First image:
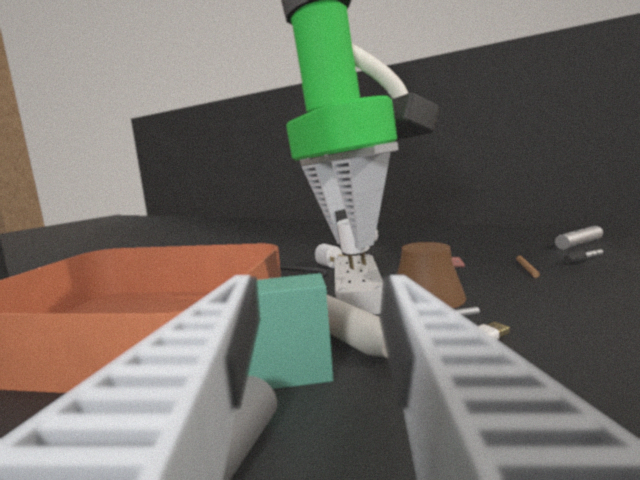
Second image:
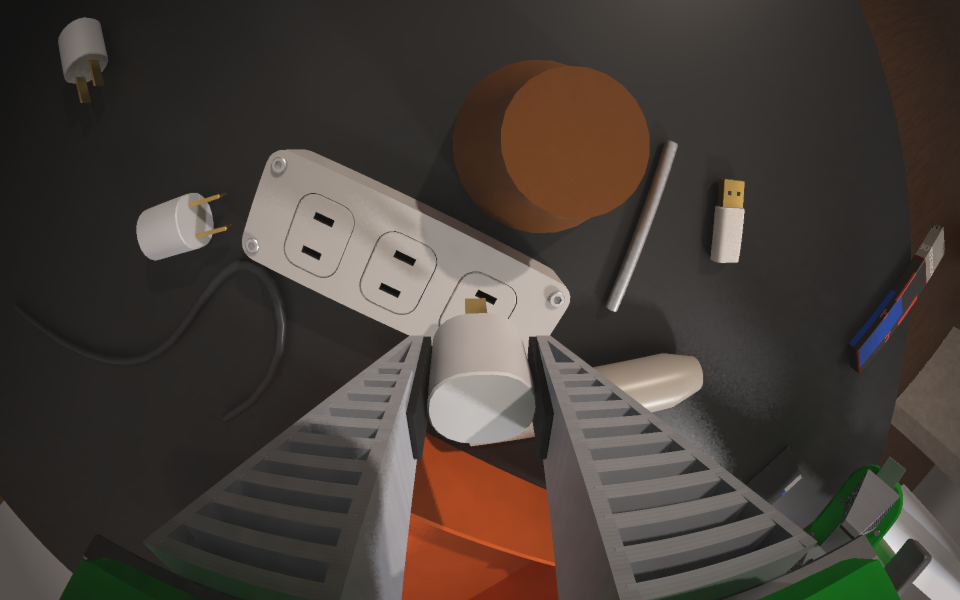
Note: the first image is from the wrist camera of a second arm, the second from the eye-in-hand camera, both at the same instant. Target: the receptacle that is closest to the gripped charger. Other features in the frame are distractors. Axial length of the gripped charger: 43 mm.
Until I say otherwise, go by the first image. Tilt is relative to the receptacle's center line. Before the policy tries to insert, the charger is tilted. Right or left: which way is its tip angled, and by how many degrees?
Right, 6 degrees

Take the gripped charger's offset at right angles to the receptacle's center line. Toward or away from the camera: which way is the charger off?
Away from the camera

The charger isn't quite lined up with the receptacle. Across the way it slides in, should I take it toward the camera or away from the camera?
toward

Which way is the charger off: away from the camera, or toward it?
away

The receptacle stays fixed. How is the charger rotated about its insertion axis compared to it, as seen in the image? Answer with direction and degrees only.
counterclockwise 28 degrees

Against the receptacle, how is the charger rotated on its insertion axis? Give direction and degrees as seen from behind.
Anticlockwise 28°

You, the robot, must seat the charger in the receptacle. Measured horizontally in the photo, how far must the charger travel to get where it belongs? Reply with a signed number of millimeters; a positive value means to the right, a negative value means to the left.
-2.2 mm

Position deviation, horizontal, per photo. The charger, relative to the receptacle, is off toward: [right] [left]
Right

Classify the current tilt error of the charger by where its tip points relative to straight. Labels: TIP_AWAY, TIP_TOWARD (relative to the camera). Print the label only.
TIP_AWAY

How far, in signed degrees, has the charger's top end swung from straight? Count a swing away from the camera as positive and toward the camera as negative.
-4°

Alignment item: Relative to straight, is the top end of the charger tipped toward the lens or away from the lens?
The top end is tipped 4° toward the lens.
